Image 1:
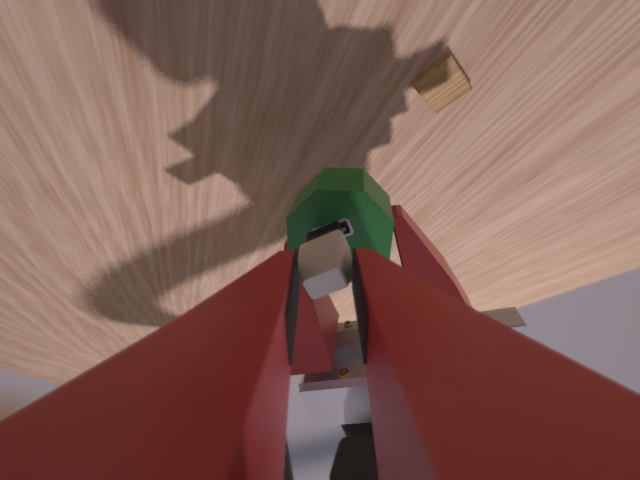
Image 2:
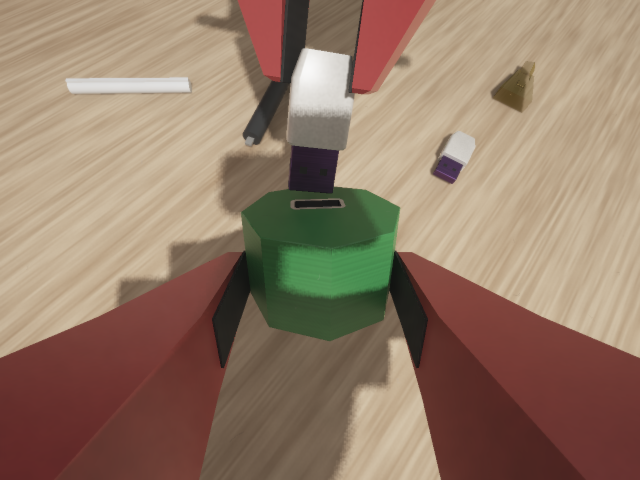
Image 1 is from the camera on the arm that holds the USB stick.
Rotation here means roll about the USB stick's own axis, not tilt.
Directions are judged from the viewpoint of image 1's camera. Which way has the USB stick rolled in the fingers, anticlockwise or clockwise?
anticlockwise
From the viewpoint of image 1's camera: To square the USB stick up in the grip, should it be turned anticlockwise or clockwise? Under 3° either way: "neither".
clockwise
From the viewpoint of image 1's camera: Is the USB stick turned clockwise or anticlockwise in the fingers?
anticlockwise
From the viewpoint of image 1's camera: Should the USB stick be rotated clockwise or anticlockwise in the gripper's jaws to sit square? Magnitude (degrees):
23° clockwise
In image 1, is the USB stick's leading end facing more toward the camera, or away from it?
away
